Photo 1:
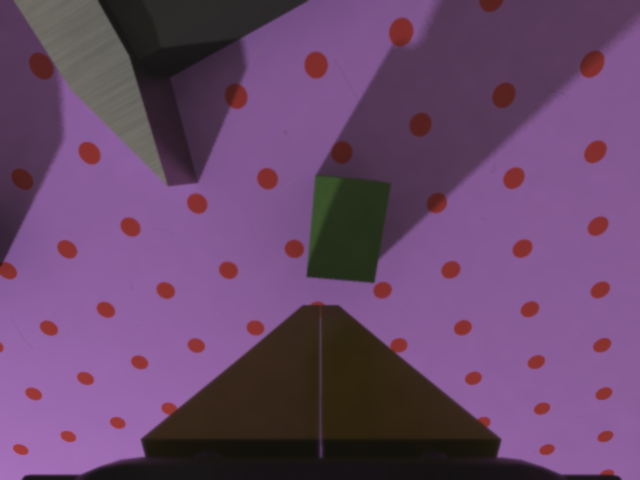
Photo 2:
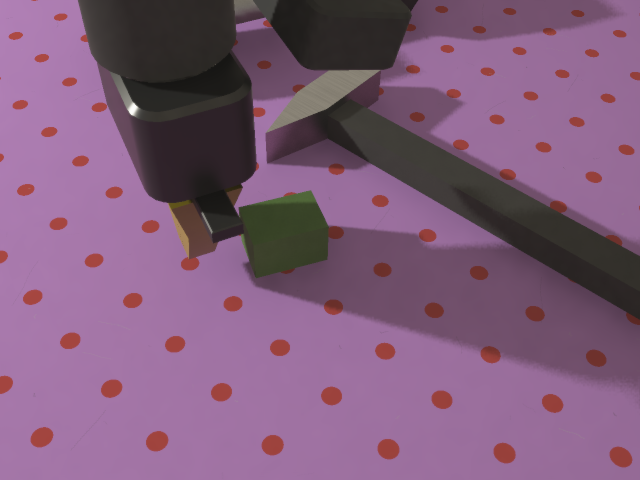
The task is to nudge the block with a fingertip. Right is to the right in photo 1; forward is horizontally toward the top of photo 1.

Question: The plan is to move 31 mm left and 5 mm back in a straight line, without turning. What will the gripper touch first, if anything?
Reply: Nothing
